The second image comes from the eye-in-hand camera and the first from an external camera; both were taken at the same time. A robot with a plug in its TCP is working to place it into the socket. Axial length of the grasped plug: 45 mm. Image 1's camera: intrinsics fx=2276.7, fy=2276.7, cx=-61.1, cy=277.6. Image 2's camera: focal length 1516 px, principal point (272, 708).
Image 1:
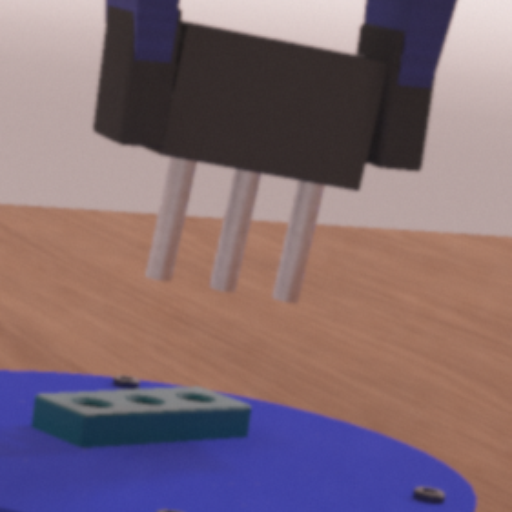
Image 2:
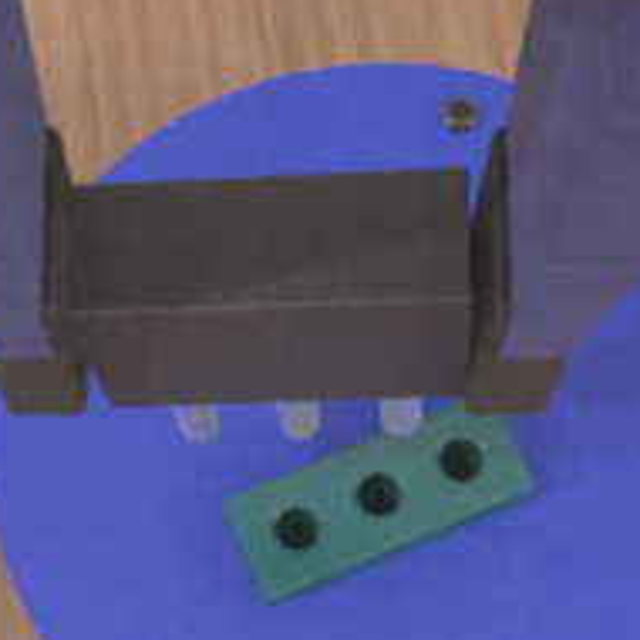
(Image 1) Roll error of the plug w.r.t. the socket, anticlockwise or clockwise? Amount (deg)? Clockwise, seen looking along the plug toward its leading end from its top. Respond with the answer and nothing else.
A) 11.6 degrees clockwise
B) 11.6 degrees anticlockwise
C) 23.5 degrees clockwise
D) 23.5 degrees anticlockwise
C
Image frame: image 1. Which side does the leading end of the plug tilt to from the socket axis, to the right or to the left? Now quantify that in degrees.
left, 4.6 degrees
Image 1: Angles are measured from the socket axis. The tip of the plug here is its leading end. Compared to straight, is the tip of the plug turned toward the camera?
Yes
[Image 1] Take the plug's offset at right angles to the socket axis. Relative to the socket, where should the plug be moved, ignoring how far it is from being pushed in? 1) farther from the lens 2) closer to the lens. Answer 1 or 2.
2
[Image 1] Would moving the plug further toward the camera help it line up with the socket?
Yes
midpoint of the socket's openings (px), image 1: (145, 399)
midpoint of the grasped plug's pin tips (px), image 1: (222, 289)
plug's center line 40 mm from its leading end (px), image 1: (270, 66)
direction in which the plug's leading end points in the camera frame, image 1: [-0.19, 0.97, 0.14]
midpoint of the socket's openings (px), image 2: (379, 492)
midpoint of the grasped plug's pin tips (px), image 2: (300, 420)
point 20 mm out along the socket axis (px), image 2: (391, 437)
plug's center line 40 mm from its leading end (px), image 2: (270, 264)
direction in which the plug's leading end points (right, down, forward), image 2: [0.09, 0.18, 0.98]
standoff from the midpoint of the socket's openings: 0.0212 m
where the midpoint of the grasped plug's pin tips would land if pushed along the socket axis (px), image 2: (297, 479)
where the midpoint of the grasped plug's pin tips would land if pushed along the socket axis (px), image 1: (206, 405)
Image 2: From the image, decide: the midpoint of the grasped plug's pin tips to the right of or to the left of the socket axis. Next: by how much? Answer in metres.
left, 0.0111 m
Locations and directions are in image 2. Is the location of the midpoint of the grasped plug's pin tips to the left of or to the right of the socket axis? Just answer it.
left
